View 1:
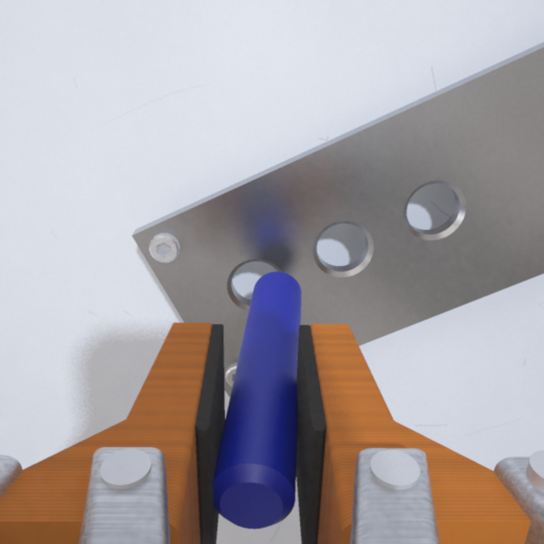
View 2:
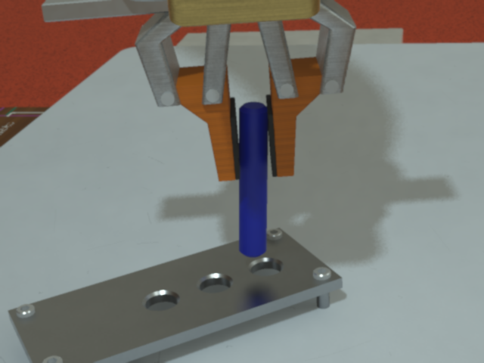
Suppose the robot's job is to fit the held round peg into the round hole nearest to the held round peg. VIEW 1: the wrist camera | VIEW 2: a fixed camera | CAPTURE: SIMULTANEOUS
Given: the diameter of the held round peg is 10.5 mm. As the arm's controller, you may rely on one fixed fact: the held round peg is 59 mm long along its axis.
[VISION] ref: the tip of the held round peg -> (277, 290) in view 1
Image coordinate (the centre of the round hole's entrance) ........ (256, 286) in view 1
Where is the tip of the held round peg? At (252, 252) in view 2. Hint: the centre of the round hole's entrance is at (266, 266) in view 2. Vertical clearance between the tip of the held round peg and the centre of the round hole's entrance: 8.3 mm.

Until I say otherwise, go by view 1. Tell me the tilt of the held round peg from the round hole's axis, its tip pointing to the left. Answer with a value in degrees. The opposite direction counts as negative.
-5

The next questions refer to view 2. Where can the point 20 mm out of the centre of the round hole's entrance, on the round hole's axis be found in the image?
(262, 220)

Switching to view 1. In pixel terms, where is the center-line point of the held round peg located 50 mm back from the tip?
(257, 451)

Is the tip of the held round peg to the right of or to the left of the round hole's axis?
right

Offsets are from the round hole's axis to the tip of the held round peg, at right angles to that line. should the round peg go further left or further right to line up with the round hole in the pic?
further left

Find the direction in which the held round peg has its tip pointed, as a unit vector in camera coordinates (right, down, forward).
[0.06, -0.41, 0.91]

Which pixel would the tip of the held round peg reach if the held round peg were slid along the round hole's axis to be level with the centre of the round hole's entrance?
(276, 275)

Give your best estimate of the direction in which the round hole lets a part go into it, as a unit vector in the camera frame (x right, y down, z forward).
[-0.02, -0.41, 0.91]

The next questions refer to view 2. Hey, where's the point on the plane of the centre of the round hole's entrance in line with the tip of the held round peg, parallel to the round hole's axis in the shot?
(254, 271)

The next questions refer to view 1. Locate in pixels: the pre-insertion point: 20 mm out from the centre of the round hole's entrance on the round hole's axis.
(255, 329)

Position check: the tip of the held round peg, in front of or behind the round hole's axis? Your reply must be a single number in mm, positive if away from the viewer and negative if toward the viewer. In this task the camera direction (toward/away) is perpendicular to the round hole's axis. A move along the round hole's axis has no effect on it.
-3
